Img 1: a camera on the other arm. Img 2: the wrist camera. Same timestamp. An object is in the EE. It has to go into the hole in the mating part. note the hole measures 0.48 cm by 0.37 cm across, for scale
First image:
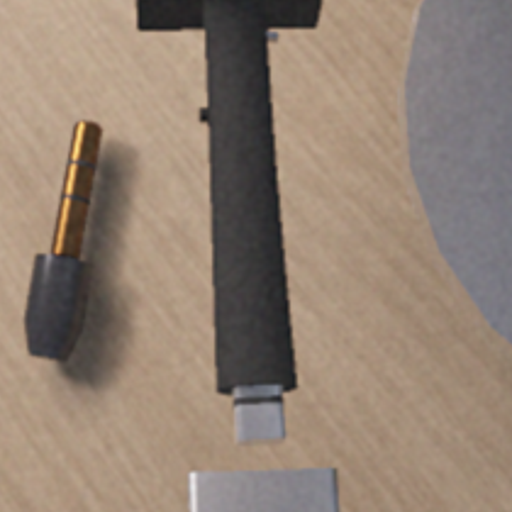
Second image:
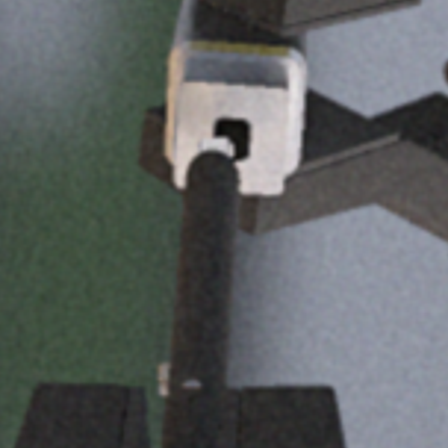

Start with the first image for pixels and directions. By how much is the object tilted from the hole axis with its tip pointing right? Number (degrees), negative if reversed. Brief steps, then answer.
Tip at [260, 442]
30 mm back along its center line: [240, 121]
If it were straight, that would be at [249, 124]
The difference has a component of 8.9 px left
At about 10.71 px/mm, that's 8.9 / 10.71 = 0.8 mm
Its tail end leans asin(0.8 / 30) = 2° that way, so its tip points right
So: 2
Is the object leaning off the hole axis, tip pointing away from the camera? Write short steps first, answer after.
Tip at [260, 442]
30 mm back along its center line: [240, 121]
If it were straight, that would be at [249, 124]
The difference has a component of 4.0 px toward the camera
At about 4.93 px/mm, that's 4.0 / 4.93 = 0.8 mm
Its tail end leans asin(0.8 / 30) = 2° that way, so its tip points away from the camera
So: yes
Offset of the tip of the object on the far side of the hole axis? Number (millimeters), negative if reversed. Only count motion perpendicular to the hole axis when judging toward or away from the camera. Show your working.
The first image: tip at [260, 442], hole at [262, 481]
The second image: tip at [214, 156], hole at [231, 139]
Let g be the gap along the axis, d the offset away from the first image's camera, and s the offset to the right in the first image
s ≈ 0.0 mm
In the first image it looks 3.4 mm out along the axis: 0.99 g - 0.17 d = 3.4
In the second image it looks -1.4 mm across the axis (right is positive): -1.0 d - 0.05 s = -1.4
Solving: g = 3.7 mm, d = 1.4 mm
So: 1.4
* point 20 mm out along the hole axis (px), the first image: [254, 256]
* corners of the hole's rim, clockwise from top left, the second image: [214, 116], [252, 119], [249, 162], [211, 159]
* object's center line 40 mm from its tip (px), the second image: [193, 436]
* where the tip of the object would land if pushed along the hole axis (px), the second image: [217, 138]
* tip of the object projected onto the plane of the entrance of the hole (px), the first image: [262, 484]
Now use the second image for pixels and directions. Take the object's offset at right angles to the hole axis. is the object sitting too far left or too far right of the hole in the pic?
too far left
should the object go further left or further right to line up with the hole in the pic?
further right
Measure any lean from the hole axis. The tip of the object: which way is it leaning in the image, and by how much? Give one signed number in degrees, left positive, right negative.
2°
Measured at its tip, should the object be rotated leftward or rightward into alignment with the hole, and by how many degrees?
Rightward, 2°
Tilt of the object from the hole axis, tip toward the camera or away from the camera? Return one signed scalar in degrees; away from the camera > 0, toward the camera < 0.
-1
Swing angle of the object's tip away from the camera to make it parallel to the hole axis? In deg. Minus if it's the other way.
1
